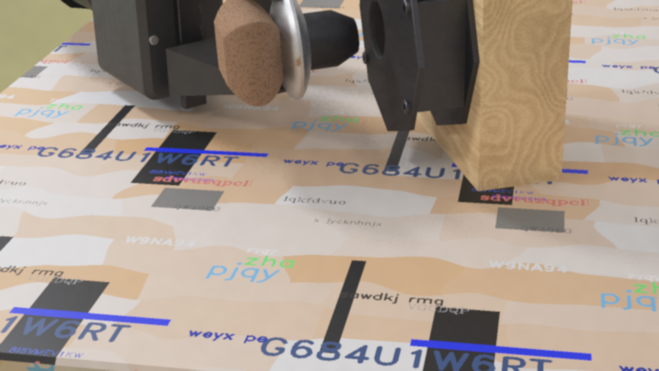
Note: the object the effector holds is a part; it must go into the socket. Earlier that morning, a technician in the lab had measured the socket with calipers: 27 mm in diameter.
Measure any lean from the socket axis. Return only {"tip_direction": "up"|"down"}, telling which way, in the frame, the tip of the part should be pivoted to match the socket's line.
{"tip_direction": "down"}

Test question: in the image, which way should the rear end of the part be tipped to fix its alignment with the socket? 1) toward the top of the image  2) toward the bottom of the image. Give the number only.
1

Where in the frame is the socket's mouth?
[376, 29]

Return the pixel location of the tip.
[354, 35]

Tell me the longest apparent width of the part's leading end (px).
35 px

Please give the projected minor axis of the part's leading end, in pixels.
8 px

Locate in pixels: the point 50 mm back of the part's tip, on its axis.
[250, 49]

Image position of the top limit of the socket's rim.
[373, 0]

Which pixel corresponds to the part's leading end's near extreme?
[358, 34]

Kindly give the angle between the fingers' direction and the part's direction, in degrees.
69°

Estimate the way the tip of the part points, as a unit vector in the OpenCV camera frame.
[0.97, -0.16, 0.19]

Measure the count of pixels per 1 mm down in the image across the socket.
2.1

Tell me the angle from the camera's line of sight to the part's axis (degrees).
77°

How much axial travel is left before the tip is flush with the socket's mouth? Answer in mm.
12.2 mm

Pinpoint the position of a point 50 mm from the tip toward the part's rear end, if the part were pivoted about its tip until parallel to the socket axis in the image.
[250, 46]

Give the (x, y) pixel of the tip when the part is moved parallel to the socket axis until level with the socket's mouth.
[379, 32]
